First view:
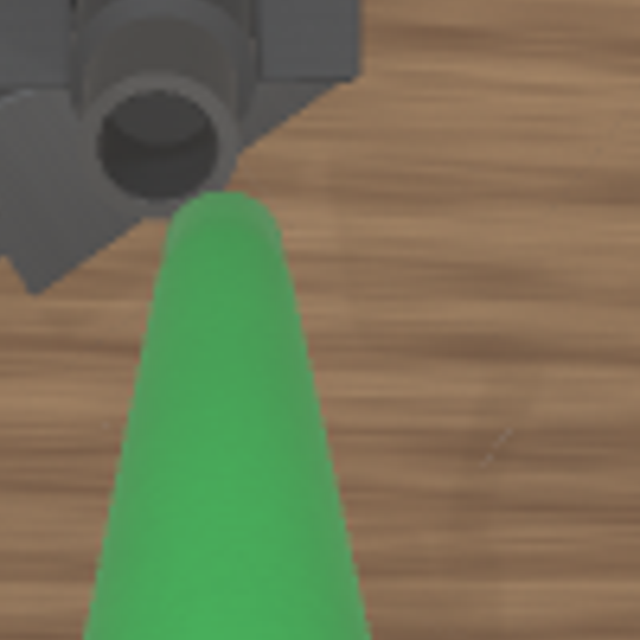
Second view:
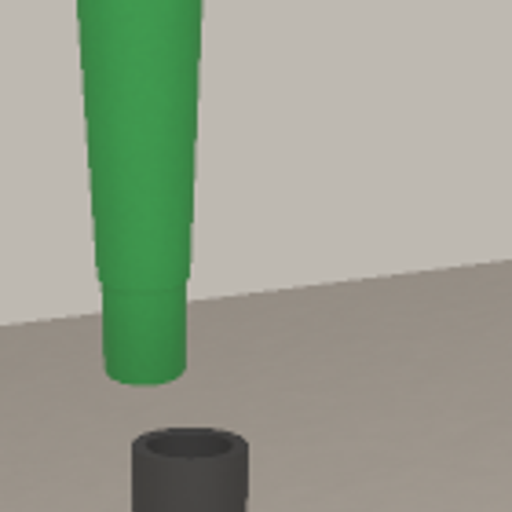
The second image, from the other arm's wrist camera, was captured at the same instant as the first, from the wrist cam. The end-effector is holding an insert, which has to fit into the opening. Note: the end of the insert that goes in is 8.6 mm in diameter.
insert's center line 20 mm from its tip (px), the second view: [142, 182]
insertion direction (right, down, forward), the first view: [0.03, -0.48, 0.88]
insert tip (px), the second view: [144, 370]
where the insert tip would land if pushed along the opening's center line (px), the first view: [223, 205]
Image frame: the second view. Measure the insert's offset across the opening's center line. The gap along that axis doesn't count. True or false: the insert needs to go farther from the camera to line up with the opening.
False
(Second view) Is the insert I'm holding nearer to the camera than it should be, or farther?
It's farther than it should be.
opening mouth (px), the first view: [158, 148]
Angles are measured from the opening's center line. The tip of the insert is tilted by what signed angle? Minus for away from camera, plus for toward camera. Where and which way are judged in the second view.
-8°
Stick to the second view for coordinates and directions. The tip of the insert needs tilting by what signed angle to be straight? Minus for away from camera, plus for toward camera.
+8°
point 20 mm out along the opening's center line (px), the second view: [190, 250]
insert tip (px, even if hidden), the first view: [223, 245]
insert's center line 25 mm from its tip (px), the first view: [224, 375]
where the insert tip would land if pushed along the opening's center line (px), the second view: [145, 430]
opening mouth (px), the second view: [190, 444]
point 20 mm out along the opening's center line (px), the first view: [152, 272]
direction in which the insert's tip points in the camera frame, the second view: [0.00, 0.87, 0.49]
